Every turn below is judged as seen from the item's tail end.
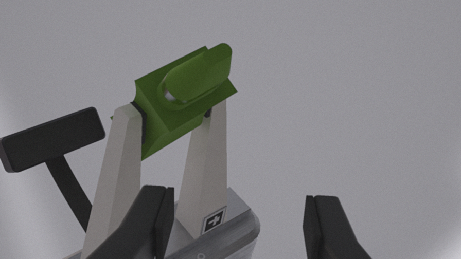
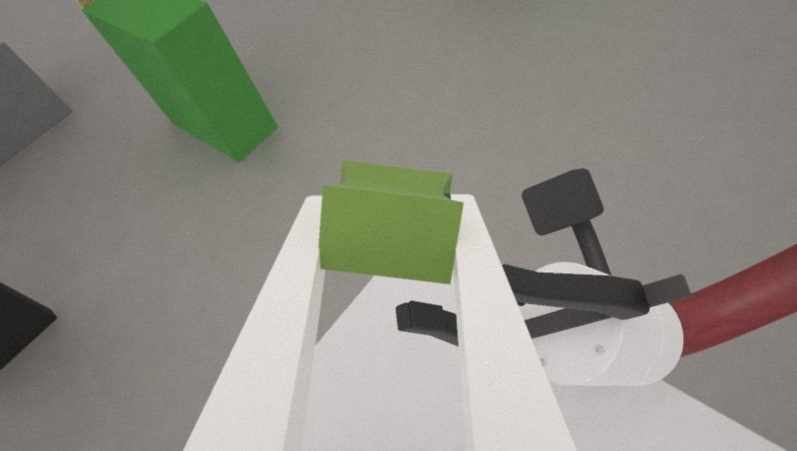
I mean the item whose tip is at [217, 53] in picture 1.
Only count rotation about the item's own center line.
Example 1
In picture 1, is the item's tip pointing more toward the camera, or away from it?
toward

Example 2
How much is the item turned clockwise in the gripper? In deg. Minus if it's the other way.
8

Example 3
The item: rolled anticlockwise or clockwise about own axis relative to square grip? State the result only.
clockwise
